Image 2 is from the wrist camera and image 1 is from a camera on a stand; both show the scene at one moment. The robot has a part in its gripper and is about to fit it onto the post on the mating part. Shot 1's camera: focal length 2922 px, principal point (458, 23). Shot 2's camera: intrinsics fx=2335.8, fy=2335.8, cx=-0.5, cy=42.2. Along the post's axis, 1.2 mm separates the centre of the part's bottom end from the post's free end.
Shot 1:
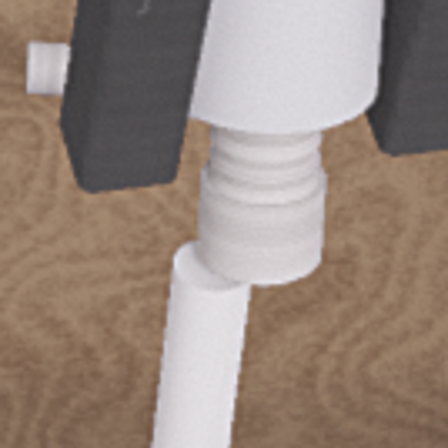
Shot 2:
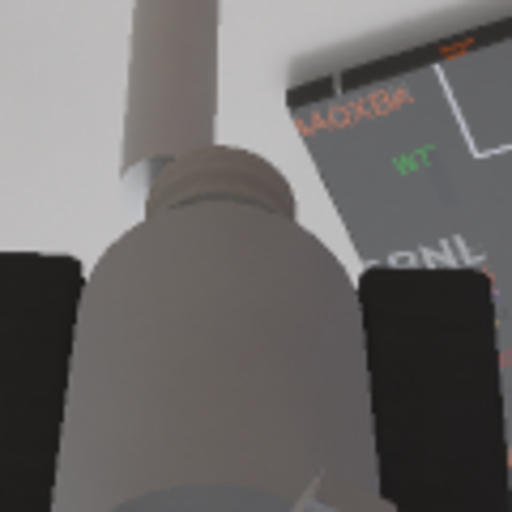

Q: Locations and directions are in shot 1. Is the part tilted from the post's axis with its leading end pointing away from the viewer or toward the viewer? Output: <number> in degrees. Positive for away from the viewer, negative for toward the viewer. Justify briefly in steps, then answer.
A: Leading end at (259, 254)
20 mm back along its center line: (269, 60)
If it were straight, that would be at (283, 84)
The difference has a component of 25.6 px away from the viewer
At about 7.07 px/mm, that's 25.6 / 7.07 = 3.6 mm
Its rear end leans asin(3.6 / 20) = 10° that way, so its leading end points toward the viewer
Final answer: -10

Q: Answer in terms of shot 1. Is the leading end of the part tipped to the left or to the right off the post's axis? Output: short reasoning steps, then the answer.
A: Leading end at (259, 254)
20 mm back along its center line: (269, 60)
If it were straight, that would be at (283, 84)
The difference has a component of 16.3 px to the left
At about 11.41 px/mm, that's 16.3 / 11.41 = 1.4 mm
Its rear end leans asin(1.4 / 20) = 4° that way, so its leading end points to the right
Final answer: right
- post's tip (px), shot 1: (213, 264)
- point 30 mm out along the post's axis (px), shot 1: (246, 5)
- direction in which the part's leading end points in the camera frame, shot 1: [-0.08, 0.89, 0.45]
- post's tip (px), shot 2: (166, 194)
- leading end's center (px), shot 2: (220, 212)
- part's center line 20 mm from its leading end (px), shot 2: (218, 345)
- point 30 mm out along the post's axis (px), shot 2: (151, 475)
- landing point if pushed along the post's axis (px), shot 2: (221, 203)
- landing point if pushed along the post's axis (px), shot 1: (258, 263)
